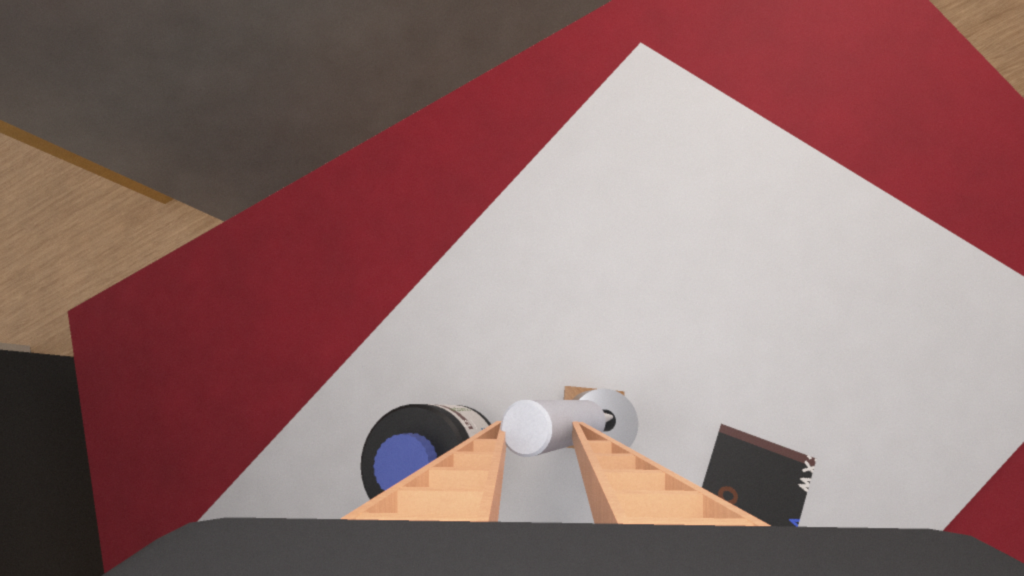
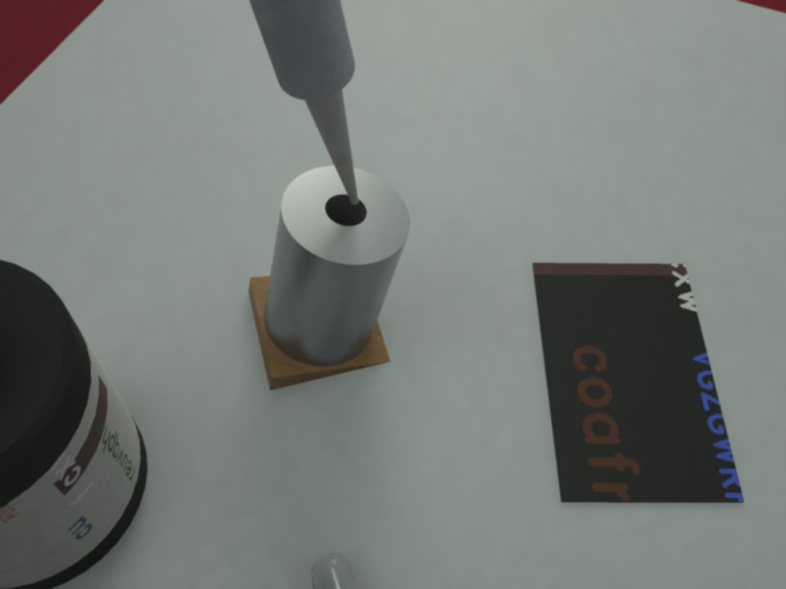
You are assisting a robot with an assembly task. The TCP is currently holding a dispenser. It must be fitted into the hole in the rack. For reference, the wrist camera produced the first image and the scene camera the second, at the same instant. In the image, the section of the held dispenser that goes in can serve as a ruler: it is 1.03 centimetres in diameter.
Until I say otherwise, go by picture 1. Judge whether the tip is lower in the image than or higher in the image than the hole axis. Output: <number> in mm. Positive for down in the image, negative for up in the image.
-1.9

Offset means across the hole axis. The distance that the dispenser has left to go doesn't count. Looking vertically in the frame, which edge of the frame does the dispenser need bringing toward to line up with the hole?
The bottom edge

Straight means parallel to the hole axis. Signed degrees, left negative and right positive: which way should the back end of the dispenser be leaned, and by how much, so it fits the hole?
+21.1°

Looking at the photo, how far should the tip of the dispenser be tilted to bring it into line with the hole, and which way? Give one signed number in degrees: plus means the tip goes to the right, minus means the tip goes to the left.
-21.1°
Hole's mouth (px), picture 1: (605, 420)
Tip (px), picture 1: (611, 416)
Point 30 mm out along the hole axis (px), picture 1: (613, 422)
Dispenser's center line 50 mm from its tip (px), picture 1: (587, 420)
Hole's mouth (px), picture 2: (346, 210)
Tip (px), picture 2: (354, 202)
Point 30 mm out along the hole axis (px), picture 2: (366, 130)
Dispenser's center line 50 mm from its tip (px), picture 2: (317, 75)
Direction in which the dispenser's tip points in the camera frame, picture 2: [0.13, 0.48, 0.87]
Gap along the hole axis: 0.5 mm
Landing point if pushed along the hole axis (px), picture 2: (354, 203)
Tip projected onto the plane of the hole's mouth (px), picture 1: (610, 416)
